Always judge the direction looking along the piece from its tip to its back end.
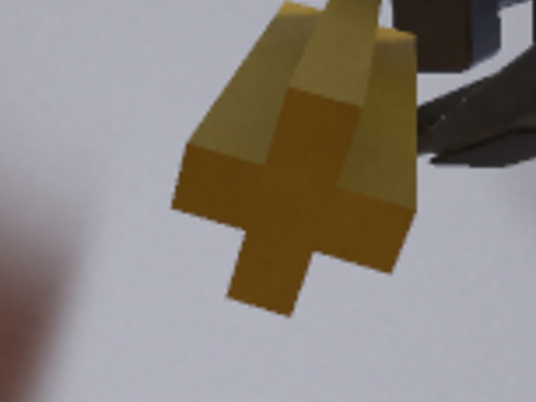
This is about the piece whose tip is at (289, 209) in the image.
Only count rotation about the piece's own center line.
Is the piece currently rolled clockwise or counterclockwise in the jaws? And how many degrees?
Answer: clockwise, 24°
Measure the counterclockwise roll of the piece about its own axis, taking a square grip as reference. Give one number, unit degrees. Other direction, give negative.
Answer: -24
